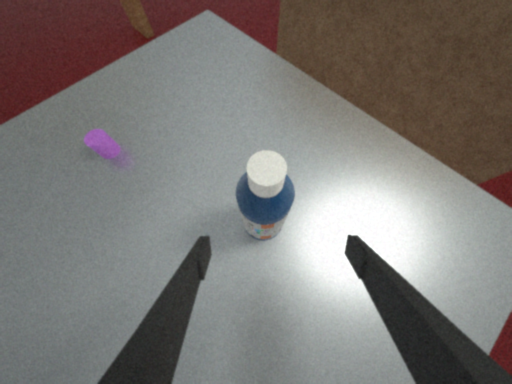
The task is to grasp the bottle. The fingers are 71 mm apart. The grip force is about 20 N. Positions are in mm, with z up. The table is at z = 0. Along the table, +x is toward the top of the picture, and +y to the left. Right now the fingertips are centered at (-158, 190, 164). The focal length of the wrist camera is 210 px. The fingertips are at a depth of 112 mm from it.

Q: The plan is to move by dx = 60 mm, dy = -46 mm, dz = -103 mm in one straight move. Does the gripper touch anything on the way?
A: Yes.
